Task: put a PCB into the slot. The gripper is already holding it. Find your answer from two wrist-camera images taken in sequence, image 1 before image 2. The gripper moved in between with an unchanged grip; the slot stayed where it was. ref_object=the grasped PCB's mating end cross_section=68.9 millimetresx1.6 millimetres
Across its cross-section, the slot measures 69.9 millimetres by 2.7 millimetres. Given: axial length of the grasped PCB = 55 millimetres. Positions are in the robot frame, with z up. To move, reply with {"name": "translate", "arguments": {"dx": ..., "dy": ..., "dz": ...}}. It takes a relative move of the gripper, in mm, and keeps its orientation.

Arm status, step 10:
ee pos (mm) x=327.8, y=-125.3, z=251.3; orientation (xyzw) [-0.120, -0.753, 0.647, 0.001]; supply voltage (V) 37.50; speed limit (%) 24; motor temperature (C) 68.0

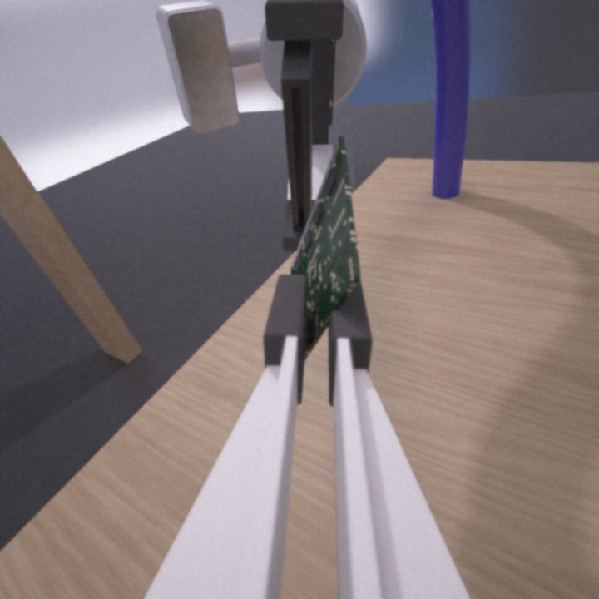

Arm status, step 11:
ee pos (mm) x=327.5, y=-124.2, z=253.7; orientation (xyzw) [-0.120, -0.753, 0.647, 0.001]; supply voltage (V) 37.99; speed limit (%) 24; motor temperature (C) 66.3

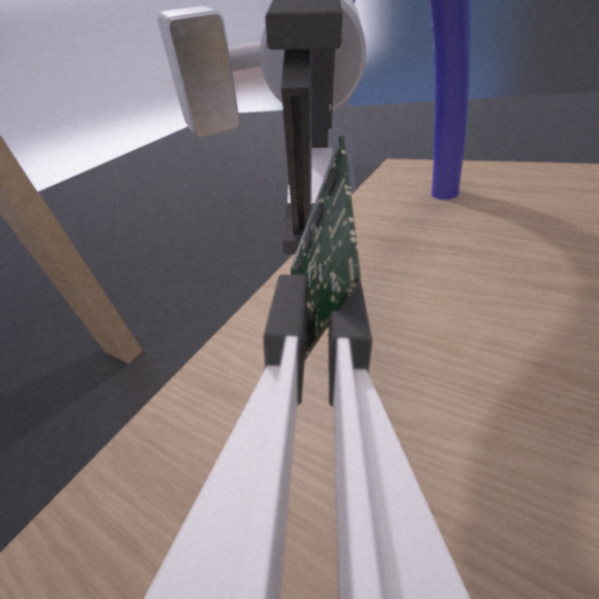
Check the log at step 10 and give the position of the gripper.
x=327.8, y=-125.3, z=251.3
